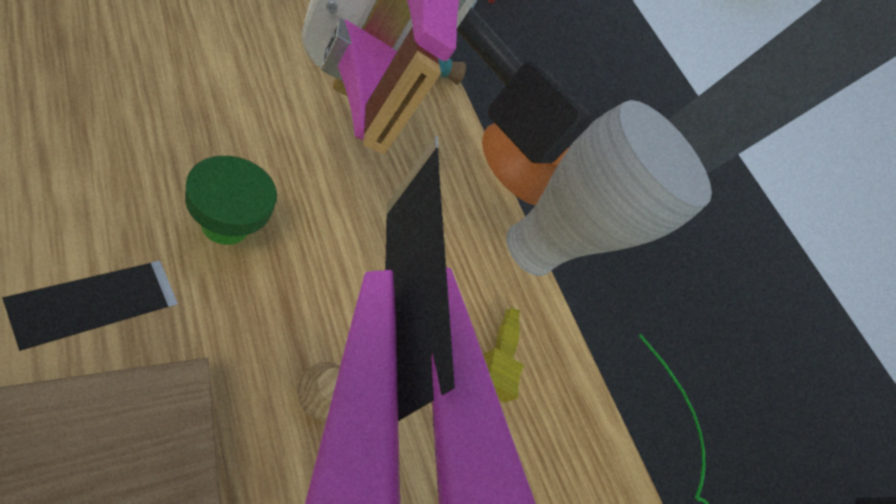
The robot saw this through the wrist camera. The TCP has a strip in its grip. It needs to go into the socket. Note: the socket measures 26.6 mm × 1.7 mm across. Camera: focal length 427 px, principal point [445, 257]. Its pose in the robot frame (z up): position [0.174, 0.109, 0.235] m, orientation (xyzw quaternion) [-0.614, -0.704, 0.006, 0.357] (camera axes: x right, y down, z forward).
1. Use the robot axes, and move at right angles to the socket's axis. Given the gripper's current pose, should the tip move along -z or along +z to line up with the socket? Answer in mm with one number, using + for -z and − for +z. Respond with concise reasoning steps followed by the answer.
Move right ≈ -1.9 mm, along [-0.08, 0.89, 0.46]
Move to the far side ≈ 2.6 mm, along [0.15, 0.46, -0.87]
z: -1.9 × 0.46 + 2.6 × -0.87 = -3.1 mm
So: +3.1
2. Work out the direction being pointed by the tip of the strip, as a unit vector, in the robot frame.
[-0.99, 0.00, -0.11]
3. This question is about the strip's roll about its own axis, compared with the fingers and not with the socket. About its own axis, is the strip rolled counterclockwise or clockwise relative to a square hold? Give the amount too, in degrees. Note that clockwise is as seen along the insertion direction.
clockwise, 30 degrees
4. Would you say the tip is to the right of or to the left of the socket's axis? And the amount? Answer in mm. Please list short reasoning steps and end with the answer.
Tip at [410, 172], socket at [399, 111]
Gap along the axis ≈ 31.3 mm
Pushed straight in, it lands at [405, 103]
Its miss has a component of 6.5 px right
Scale that way ≈ 3.4 px/mm
Offset = 6.5 / 3.4 = 1.9 mm
So: right, 1.9 mm
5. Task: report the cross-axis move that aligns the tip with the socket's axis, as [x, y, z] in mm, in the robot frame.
[0.5, -0.5, -3.1]
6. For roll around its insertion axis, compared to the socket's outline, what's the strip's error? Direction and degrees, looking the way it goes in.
Counterclockwise 3°
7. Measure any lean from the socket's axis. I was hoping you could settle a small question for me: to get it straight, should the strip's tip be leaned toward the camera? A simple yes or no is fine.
No
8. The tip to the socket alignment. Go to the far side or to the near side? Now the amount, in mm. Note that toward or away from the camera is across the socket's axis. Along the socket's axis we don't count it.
far side, 2.6 mm
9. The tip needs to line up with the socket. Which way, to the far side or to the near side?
far side
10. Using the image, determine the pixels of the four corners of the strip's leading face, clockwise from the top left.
[434, 137], [435, 138], [389, 202], [387, 202]
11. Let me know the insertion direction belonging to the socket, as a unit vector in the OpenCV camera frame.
[-0.09, -0.77, 0.63]
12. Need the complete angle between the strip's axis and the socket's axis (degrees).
4 degrees
